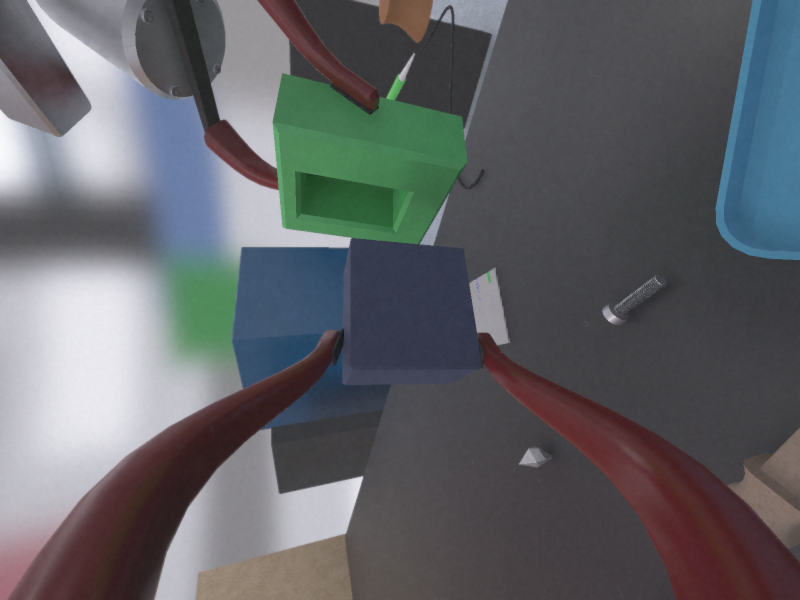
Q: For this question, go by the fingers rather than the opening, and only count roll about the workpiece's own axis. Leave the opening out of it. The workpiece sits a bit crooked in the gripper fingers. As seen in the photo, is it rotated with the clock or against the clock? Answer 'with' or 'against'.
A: with
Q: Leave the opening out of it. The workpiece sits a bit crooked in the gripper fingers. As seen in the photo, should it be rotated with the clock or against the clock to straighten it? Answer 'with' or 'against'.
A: against
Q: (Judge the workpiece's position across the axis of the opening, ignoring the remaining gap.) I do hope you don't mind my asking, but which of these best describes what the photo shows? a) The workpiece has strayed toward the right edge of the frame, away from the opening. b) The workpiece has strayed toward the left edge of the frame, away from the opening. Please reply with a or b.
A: a
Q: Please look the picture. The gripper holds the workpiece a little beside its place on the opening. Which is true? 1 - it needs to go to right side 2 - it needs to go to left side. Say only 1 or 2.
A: 2
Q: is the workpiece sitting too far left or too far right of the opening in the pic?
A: too far right
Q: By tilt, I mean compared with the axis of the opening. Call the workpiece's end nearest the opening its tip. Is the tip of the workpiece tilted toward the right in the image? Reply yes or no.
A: no
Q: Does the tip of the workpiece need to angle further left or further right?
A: Further right
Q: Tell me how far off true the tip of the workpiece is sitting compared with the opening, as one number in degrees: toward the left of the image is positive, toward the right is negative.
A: 3°
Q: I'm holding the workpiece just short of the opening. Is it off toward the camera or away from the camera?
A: It's off toward the camera.
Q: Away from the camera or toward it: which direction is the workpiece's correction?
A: Away from the camera.
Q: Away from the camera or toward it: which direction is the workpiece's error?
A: Toward the camera.
